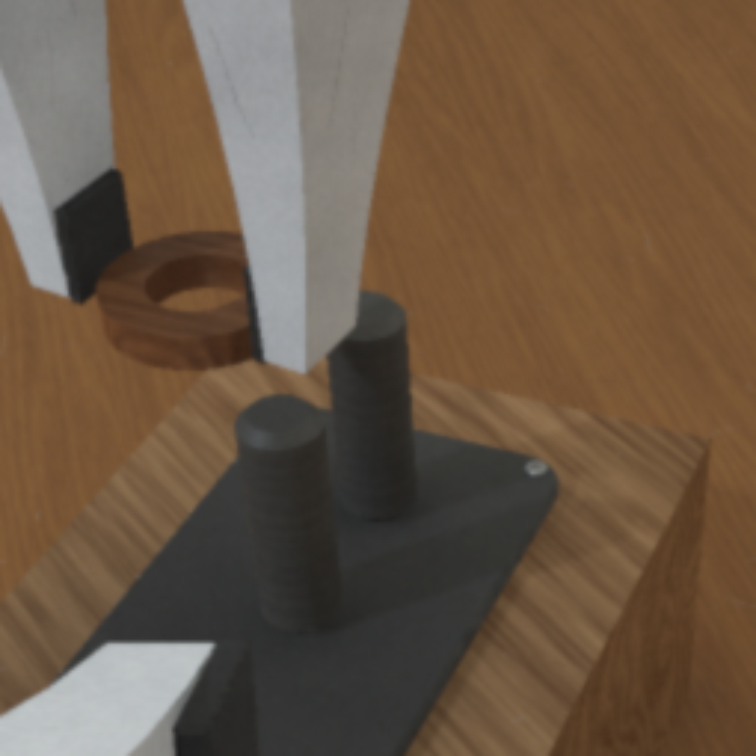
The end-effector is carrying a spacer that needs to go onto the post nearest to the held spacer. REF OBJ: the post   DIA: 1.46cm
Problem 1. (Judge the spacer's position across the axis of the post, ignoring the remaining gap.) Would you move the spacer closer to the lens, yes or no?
No

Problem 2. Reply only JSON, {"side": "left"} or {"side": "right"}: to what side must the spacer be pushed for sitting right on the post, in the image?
{"side": "right"}

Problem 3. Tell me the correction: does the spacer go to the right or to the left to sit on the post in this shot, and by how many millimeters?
To the right, 9 millimeters
